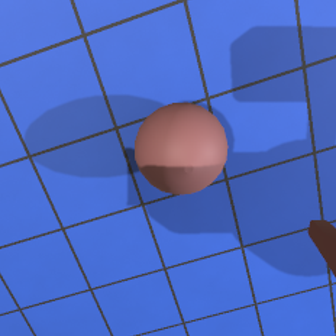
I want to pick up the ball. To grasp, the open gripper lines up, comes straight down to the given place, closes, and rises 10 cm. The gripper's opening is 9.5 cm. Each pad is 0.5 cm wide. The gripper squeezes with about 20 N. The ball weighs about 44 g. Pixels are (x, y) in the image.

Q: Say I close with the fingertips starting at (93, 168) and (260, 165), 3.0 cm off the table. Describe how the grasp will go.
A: It's held firmly, and lifts cleanly.
